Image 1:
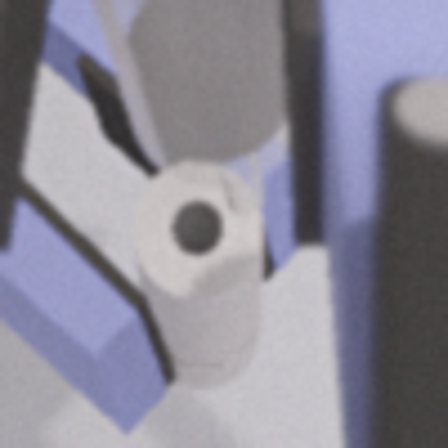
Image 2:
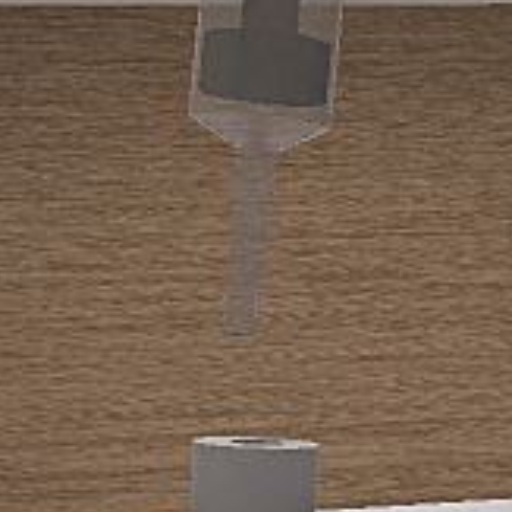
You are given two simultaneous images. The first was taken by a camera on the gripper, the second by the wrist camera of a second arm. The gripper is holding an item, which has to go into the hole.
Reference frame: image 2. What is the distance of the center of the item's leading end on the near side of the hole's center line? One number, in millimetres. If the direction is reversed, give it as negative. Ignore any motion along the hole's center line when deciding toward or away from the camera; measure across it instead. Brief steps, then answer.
Image 2: tip at (238, 334), hole at (256, 442)
Image 1: tip at (245, 197), hole at (197, 227)
Let g be the gap along the axis, d the offset away from image 2's camera, and s the offset to the right in image 2
s ≈ -2.5 mm
In image 2 it looks 11.4 mm out along the axis: 1.0 g + 0.09 d = 11.4
In image 1 it looks 2.2 mm out along the axis: 0.33 g - 0.7 d - 0.64 s = 2.2
Solving: g = 11.0 mm, d = 4.3 mm
=> -4.3
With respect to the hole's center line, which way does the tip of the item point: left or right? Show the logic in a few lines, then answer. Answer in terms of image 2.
Tip at (238, 334)
30 mm back along its center line: (265, 60)
If it were straight, that would be at (250, 63)
The difference has a component of 14.8 px right
At about 9.1 px/mm, that's 14.8 / 9.1 = 1.6 mm
Its tail end leans asin(1.6 / 30) = 3° that way, so its tip points left
=> left
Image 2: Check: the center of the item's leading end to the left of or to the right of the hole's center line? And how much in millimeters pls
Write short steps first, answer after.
Tip at (238, 334), hole at (256, 442)
Gap along the axis ≈ 11.1 mm
Pushed straight in, it lands at (233, 437)
Its miss has a component of 23.2 px left
Scale that way ≈ 9.43 px/mm
Offset = 23.2 / 9.43 = 2.5 mm
=> 2.5 mm left
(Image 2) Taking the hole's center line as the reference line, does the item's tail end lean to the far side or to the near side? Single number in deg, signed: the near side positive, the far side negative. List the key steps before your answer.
If it were straight, the item would be seen about 90° from end-on
It's seen about 86° from end-on
Its tail end leans 90 - 86 = 4° to the near side, so its tip points to the far side
=> 4
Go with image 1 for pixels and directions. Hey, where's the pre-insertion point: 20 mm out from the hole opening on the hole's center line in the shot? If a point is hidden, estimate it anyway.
(192, 149)
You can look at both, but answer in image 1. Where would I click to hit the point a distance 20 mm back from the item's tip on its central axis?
(223, 109)
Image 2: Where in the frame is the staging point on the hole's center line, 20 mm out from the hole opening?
(264, 251)
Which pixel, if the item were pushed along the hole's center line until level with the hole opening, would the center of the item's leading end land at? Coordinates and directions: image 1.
(245, 239)
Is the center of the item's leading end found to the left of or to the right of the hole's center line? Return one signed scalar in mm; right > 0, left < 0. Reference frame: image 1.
4.8
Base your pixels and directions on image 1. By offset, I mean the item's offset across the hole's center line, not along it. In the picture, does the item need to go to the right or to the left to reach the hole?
It needs to go to the left.
